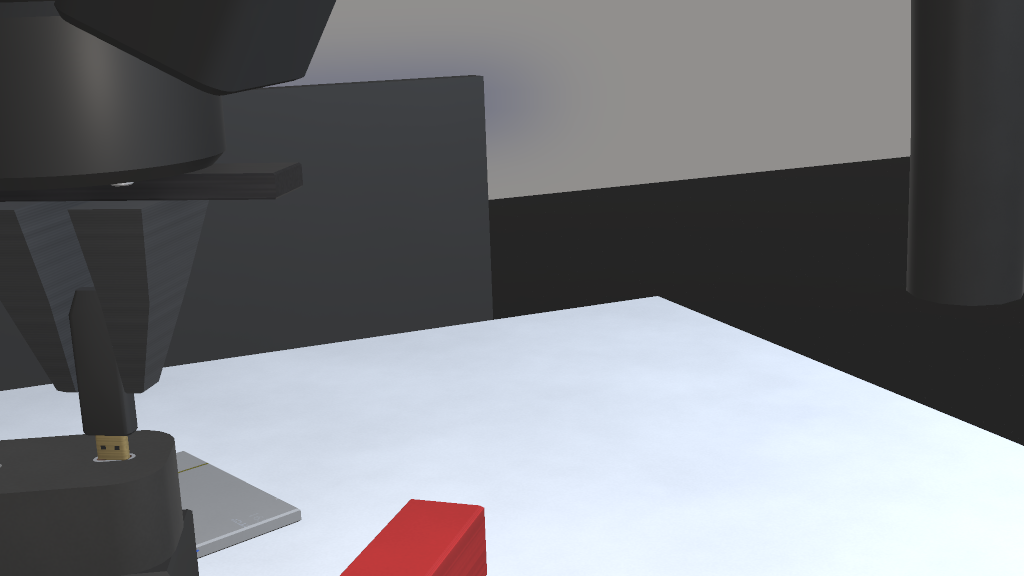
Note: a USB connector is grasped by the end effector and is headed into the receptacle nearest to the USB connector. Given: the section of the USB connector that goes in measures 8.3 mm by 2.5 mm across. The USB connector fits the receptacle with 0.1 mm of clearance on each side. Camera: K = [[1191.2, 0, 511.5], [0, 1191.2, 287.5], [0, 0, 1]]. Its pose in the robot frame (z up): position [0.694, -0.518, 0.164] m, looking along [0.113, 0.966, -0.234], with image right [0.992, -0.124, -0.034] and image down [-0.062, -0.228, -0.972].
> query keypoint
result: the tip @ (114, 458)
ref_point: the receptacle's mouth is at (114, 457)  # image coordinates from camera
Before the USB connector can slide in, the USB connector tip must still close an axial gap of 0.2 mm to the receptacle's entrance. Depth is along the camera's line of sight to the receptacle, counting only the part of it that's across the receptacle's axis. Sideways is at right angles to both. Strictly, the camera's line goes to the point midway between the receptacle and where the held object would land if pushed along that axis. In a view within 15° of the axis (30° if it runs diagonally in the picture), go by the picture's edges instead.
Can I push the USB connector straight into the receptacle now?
No. Roll the USB connector 16.3 degrees counterclockwise, as seen from its back end. Shift the USB connector 0.9 mm to the far side. Then push it straight in.
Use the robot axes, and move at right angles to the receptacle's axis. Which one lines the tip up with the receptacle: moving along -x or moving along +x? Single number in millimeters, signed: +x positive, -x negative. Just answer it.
-0.1
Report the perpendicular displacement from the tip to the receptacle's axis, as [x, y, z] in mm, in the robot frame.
[-0.1, 0.9, 0.0]
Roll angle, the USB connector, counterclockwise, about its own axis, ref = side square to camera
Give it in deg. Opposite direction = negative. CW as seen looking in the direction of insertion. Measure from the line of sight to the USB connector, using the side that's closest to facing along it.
-29.4
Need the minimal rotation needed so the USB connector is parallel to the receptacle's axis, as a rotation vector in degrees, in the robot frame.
[0, 0, 0]
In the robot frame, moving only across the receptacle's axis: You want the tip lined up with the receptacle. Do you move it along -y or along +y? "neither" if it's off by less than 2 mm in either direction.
neither
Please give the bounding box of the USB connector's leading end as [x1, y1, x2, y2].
[98, 456, 130, 460]
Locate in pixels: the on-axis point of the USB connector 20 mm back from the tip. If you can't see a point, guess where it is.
(104, 382)
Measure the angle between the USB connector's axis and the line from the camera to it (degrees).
70.1
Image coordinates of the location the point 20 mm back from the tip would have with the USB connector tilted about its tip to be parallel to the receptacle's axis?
(104, 382)
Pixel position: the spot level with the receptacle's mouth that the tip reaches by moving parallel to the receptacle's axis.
(114, 459)
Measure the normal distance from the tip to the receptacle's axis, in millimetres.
0.9
